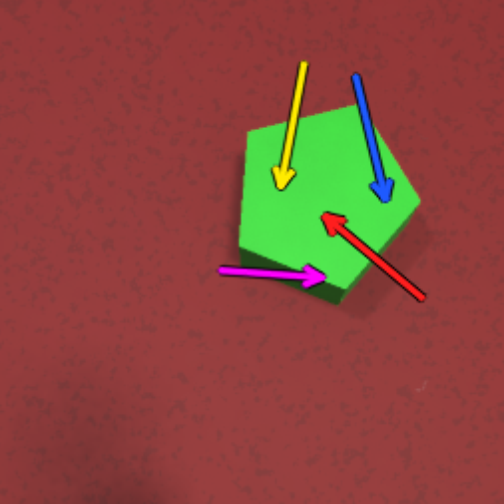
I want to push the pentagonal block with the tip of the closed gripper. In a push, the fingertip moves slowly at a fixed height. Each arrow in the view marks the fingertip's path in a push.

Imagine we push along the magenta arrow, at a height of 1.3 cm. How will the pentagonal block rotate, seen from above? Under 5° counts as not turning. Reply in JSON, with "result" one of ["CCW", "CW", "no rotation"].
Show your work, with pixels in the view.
The push goes from [221, 270] to [321, 277].
In the view, it goes mostly right.
The center of mass is at [319, 207].
The push's line passes below the center of mass.
Pushing right, below the center of mass, turns it counterclockwise.
Answer: {"result": "CCW"}
